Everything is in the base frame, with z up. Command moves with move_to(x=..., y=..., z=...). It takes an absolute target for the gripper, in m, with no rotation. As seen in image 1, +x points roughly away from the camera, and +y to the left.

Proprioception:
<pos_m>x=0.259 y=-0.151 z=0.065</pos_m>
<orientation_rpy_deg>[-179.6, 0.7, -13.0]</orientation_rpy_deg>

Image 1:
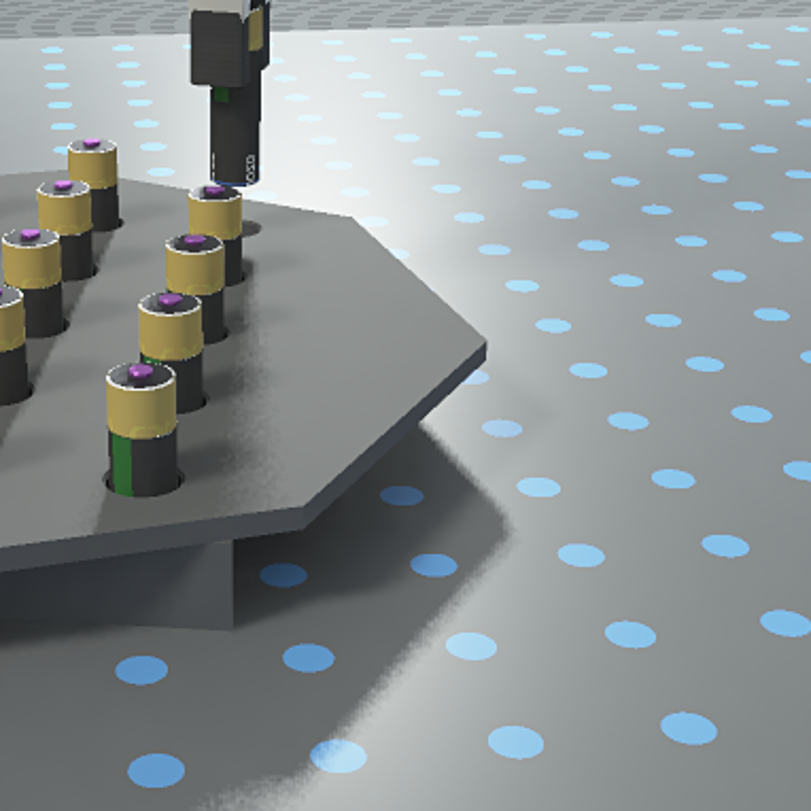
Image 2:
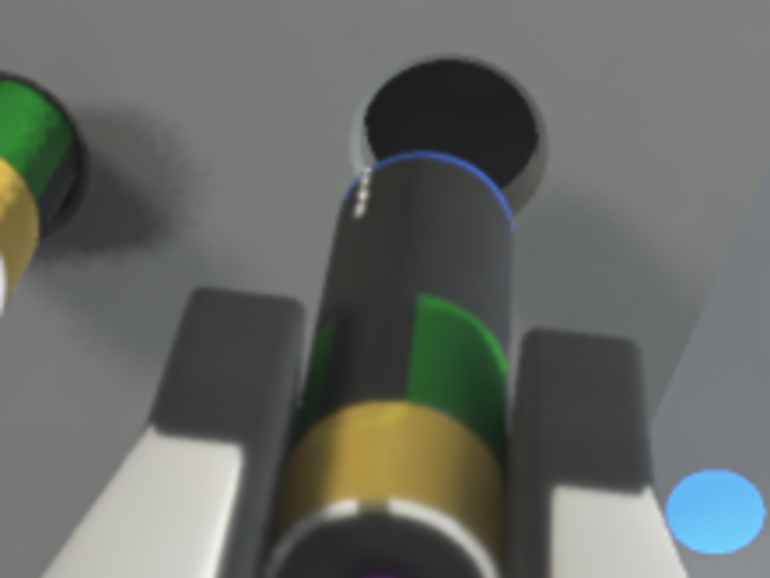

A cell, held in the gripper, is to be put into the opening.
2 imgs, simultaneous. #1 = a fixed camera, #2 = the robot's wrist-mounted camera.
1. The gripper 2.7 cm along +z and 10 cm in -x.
move_to(x=0.159, y=-0.151, z=0.092)
